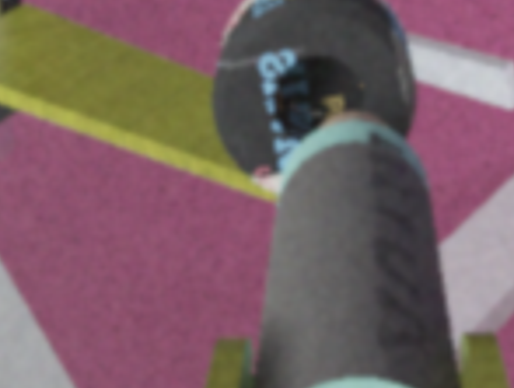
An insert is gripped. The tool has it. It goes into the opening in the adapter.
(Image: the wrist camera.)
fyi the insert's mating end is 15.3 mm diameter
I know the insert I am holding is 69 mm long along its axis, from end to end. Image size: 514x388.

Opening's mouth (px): (318, 100)
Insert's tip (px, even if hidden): (354, 155)
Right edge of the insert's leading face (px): (396, 153)
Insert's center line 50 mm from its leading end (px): (356, 362)
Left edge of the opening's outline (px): (271, 103)
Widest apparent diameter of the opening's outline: 93 px
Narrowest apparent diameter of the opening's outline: 90 px
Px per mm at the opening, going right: 5.6
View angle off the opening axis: 25°
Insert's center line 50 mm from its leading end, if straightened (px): (368, 373)
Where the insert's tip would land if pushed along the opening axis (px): (352, 125)

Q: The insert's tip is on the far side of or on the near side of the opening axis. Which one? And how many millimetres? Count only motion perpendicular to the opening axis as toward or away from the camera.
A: Far side, 5 mm

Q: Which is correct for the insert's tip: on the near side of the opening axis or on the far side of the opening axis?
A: Far side

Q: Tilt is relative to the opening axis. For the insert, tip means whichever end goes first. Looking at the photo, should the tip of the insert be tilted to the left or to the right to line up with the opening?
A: To the left.

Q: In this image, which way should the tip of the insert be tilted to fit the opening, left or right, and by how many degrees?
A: Left, 2 degrees

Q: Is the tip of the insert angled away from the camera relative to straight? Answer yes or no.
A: yes

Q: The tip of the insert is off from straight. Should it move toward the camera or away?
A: toward
